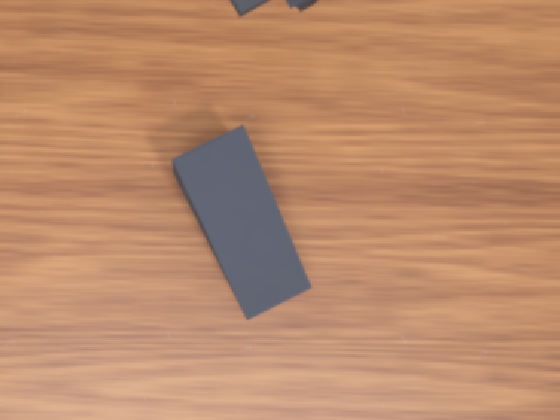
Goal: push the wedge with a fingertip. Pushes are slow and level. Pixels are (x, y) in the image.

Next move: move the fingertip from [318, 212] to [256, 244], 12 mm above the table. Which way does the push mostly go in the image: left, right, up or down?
left

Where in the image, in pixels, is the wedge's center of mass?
[232, 205]

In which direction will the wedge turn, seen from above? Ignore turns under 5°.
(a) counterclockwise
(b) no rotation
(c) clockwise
c
